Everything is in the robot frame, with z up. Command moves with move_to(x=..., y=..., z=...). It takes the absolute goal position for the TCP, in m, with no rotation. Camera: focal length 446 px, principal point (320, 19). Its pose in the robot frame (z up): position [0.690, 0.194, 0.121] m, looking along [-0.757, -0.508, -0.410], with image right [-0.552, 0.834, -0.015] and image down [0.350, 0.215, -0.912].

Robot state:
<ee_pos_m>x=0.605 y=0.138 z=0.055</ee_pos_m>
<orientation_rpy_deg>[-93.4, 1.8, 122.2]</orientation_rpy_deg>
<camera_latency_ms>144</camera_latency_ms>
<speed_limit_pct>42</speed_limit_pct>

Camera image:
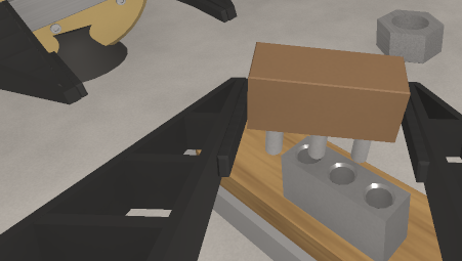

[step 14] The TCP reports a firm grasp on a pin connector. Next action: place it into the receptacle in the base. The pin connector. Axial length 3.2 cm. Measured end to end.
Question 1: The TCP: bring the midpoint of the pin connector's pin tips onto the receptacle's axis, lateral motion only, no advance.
move_to(x=0.606, y=0.147, z=0.055)
